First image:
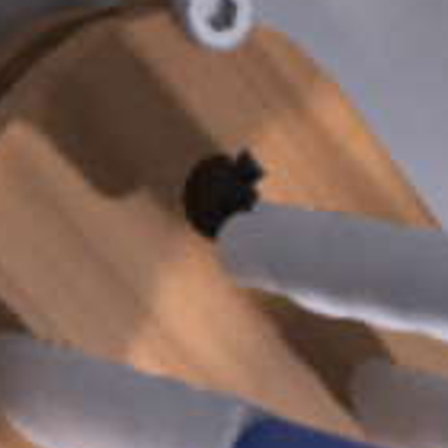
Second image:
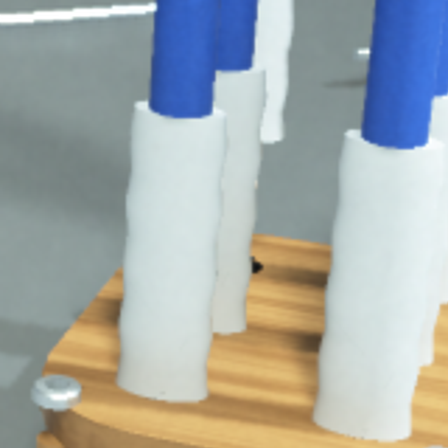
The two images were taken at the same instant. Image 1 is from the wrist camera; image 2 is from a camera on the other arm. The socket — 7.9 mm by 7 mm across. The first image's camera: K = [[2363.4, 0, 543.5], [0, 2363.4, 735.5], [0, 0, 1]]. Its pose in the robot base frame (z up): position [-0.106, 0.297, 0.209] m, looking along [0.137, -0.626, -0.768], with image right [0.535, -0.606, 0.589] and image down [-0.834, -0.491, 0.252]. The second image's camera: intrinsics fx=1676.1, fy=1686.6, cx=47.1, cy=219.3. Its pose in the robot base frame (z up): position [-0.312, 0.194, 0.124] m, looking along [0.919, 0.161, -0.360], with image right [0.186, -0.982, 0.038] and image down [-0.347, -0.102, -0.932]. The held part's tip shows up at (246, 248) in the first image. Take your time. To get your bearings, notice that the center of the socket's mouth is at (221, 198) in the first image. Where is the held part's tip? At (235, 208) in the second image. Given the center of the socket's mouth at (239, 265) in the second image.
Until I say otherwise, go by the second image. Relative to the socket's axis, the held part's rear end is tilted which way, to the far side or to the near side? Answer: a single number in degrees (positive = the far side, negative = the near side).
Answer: 0
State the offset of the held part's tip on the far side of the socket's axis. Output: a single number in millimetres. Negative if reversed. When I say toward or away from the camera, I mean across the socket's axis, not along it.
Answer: -5.0
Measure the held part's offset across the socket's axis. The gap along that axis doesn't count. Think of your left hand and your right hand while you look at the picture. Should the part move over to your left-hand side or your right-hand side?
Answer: It should move over to the right-hand side.
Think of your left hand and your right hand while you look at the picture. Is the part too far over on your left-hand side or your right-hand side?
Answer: It's too far over on the left-hand side.
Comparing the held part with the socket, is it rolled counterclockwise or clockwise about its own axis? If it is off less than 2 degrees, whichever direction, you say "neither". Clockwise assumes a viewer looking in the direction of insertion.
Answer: counterclockwise
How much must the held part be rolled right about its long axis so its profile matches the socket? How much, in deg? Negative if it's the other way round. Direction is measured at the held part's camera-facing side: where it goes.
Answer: -22
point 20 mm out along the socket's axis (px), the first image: (338, 217)
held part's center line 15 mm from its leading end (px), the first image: (338, 266)
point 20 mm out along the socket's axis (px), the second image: (249, 150)
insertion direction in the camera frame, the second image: [-0.04, 0.93, 0.36]
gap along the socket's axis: 11.7 mm
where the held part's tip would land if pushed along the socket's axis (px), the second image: (230, 276)
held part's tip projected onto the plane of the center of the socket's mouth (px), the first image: (181, 236)
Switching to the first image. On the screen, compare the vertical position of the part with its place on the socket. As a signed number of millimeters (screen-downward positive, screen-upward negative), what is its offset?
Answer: +3.8 mm
